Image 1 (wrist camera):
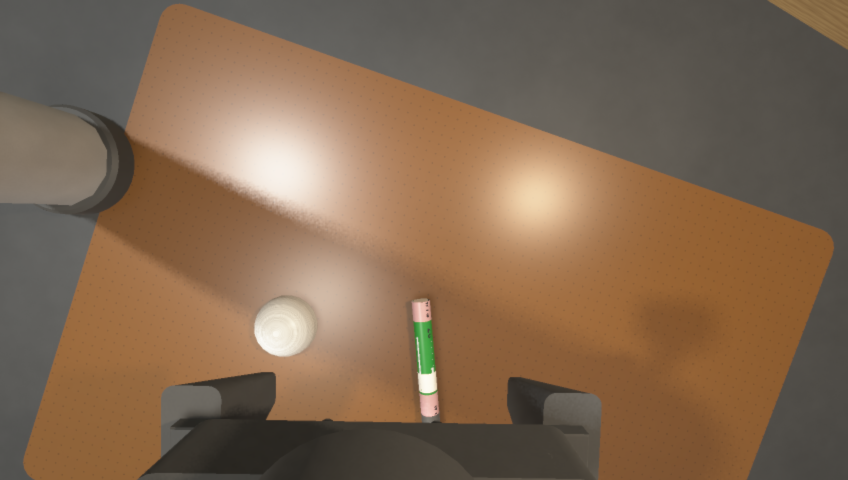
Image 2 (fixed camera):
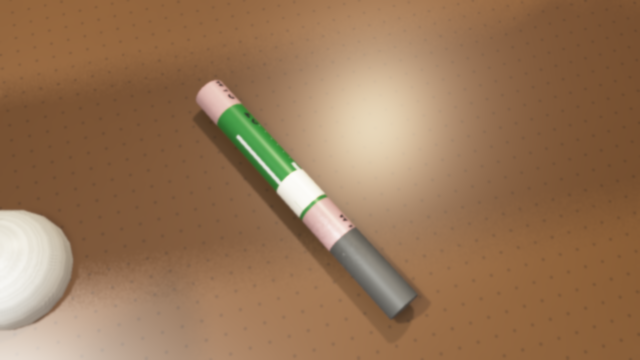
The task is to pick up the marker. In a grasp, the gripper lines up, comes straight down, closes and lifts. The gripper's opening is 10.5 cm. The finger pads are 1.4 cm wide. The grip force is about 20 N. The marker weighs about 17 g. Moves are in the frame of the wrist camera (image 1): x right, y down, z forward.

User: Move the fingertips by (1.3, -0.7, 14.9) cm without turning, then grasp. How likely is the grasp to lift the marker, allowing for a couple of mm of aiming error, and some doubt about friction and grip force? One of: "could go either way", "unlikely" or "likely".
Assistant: unlikely

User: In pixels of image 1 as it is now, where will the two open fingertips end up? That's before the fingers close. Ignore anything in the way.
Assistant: (361, 310) and (482, 312)

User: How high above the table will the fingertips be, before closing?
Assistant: 1.4 cm
